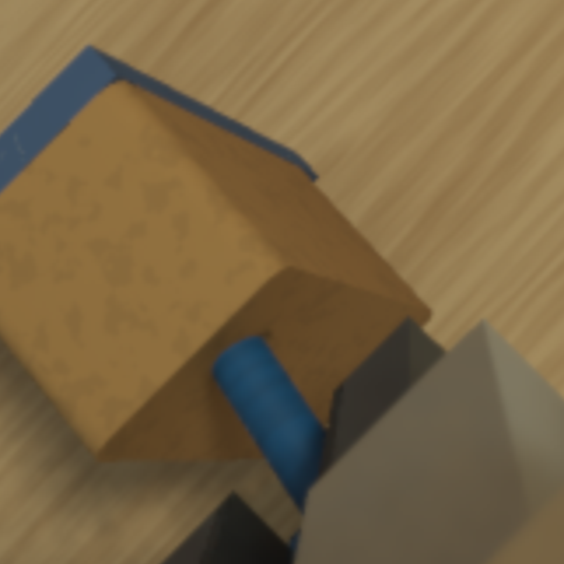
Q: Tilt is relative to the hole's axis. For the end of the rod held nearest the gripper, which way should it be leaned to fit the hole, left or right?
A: right
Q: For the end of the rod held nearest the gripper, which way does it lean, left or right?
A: left
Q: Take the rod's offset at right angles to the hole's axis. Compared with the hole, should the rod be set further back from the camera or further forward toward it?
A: Further back
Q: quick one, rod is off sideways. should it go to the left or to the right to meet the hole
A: to the right
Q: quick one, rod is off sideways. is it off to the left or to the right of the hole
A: to the left
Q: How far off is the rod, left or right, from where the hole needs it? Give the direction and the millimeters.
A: 0.9 mm left
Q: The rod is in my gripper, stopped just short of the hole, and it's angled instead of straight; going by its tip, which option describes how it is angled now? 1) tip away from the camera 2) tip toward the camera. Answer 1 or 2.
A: 1
